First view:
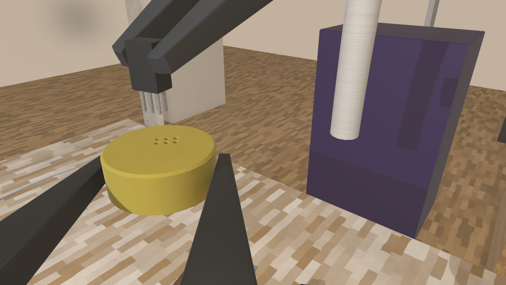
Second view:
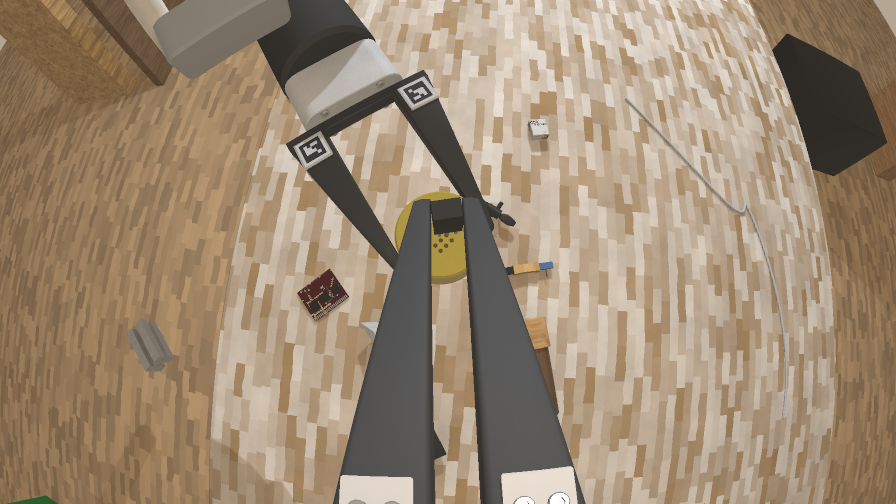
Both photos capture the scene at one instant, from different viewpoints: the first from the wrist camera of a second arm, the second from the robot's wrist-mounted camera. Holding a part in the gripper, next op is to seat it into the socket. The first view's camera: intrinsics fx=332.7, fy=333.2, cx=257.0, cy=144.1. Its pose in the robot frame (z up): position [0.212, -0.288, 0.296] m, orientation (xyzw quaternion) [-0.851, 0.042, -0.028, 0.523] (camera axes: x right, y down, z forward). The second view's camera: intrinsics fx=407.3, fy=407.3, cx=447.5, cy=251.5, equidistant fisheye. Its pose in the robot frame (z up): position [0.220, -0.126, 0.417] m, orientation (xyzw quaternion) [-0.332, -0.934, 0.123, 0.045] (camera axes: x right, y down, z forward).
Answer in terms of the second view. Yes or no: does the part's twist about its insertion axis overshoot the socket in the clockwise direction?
Yes
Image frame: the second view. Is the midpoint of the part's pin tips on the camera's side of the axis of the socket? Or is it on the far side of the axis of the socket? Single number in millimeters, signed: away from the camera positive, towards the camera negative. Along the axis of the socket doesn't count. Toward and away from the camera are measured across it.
2.0
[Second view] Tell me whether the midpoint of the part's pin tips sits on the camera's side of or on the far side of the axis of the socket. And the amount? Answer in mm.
Far side, 2.0 mm
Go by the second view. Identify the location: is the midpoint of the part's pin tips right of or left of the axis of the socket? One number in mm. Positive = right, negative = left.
1.9
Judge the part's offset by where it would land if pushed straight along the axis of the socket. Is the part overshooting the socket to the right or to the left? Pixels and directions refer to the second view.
right
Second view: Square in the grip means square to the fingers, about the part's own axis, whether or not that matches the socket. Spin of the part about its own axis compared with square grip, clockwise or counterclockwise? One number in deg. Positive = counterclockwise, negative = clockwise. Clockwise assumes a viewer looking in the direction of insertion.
7
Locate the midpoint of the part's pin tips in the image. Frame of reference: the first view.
[155, 110]
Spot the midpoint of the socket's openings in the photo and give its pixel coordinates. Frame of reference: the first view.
[166, 140]
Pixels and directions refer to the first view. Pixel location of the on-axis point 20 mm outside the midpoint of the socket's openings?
[161, 91]
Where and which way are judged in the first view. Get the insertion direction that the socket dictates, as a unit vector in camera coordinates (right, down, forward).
[-0.02, 0.89, 0.45]
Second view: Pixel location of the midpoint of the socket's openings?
[443, 243]
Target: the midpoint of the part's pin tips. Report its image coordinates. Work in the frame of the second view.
[447, 230]
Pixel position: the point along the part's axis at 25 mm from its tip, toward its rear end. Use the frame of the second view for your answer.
[446, 209]
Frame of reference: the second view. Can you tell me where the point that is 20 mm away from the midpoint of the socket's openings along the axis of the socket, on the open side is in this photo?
[442, 229]
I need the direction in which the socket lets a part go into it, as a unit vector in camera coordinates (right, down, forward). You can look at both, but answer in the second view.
[0.01, 0.25, 0.97]
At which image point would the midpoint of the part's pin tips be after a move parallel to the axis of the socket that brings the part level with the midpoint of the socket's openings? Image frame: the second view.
[447, 238]
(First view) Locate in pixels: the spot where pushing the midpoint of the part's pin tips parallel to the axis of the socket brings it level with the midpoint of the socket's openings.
[159, 141]
